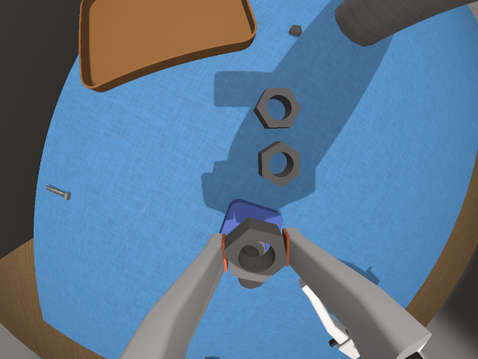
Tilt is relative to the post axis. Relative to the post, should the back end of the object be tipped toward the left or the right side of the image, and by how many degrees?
Toward the right side, 4 degrees

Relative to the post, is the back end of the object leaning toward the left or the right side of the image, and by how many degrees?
Toward the left side, 4 degrees

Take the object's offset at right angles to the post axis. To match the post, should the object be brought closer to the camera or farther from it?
Farther

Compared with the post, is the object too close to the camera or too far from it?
Too close

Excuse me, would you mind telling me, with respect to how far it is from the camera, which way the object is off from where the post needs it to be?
Too near the camera

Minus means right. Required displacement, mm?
9 mm
